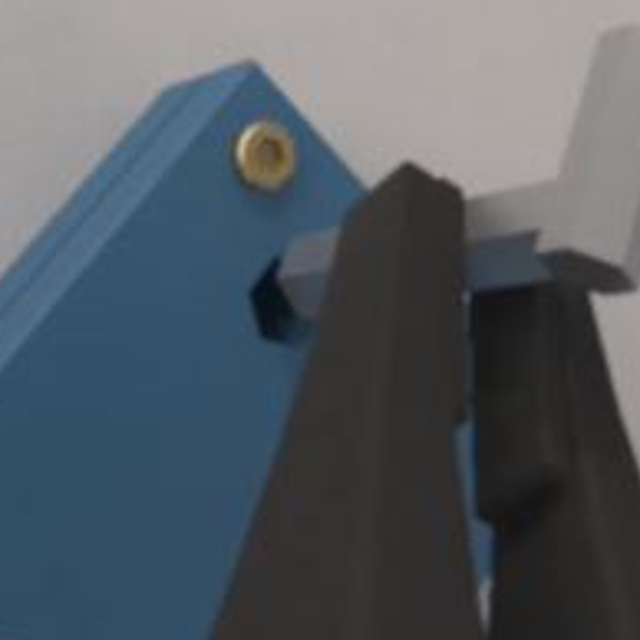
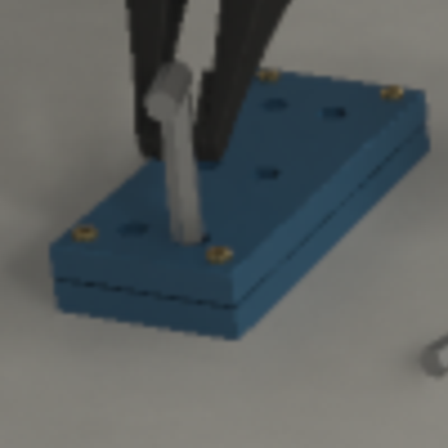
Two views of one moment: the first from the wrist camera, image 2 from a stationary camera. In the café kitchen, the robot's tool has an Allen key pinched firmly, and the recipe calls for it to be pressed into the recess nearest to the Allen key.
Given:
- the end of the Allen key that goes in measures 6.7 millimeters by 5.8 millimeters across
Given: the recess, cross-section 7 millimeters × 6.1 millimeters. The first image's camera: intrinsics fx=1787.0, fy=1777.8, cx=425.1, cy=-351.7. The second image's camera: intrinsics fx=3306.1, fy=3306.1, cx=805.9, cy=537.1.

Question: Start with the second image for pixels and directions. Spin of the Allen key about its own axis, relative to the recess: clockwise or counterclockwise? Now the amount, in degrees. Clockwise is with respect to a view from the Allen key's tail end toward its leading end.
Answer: counterclockwise, 16°
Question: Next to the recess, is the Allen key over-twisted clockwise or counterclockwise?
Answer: counterclockwise
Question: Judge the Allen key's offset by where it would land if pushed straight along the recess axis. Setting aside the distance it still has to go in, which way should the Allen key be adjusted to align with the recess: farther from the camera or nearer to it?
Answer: Farther
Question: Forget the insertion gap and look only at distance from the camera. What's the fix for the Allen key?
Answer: Move it away from the camera.
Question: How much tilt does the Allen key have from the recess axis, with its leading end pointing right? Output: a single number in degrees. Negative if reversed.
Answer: -1
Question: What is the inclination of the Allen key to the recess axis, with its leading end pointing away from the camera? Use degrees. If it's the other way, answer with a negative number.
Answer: 1
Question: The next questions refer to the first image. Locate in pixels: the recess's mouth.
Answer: (287, 302)
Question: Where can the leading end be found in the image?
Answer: (312, 275)
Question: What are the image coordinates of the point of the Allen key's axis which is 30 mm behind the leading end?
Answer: (553, 230)
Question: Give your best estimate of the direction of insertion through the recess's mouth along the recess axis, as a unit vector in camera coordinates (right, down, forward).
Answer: [-0.57, 0.34, 0.74]
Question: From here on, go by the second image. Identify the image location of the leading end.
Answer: (188, 239)
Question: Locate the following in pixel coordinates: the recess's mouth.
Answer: (193, 238)
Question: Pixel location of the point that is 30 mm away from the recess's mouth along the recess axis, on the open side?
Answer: (178, 103)
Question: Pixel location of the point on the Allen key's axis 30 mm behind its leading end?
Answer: (175, 103)
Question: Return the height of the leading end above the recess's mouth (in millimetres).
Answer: 1.1 mm
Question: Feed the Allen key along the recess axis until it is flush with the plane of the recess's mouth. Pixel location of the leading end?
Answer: (188, 244)
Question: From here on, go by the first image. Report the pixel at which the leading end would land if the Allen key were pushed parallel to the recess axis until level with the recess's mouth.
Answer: (304, 276)
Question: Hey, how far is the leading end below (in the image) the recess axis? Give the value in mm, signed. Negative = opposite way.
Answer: -1.7
